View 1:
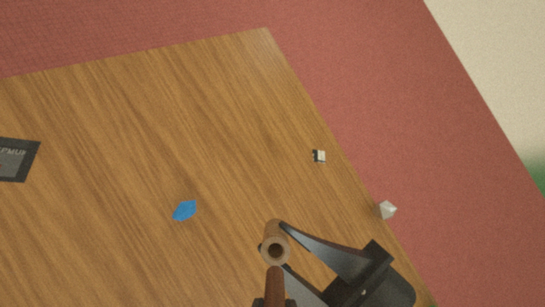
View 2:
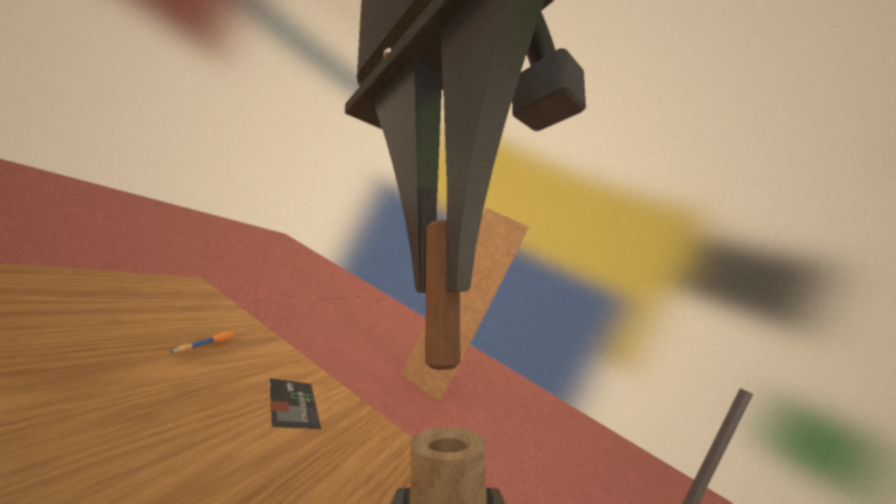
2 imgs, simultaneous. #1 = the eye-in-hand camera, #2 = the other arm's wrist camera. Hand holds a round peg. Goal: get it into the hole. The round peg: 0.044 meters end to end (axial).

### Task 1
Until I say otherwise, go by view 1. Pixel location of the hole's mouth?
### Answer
(275, 251)
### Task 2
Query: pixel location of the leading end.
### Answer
(275, 272)
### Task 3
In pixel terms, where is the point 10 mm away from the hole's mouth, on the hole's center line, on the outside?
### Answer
(275, 259)
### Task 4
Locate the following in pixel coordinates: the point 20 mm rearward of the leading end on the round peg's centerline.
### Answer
(274, 298)
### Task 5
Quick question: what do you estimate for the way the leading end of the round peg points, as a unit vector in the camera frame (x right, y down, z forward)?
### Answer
[0.02, 0.01, 1.00]
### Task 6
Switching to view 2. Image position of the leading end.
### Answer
(442, 367)
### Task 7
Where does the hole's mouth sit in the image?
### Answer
(448, 441)
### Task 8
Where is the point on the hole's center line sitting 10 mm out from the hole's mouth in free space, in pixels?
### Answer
(448, 403)
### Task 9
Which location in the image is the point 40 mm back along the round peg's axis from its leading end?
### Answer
(443, 234)
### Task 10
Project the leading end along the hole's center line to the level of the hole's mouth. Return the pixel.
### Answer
(442, 443)
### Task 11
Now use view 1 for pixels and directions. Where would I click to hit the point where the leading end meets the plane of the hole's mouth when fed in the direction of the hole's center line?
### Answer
(275, 254)
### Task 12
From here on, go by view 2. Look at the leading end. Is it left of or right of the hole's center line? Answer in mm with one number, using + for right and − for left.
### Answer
-2
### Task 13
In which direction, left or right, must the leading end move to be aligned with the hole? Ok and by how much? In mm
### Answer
Right, 2 mm
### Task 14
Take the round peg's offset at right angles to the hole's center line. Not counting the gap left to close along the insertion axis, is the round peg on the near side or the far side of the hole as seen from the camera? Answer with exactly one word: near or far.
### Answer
near
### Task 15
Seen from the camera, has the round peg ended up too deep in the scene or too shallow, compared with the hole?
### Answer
Too shallow
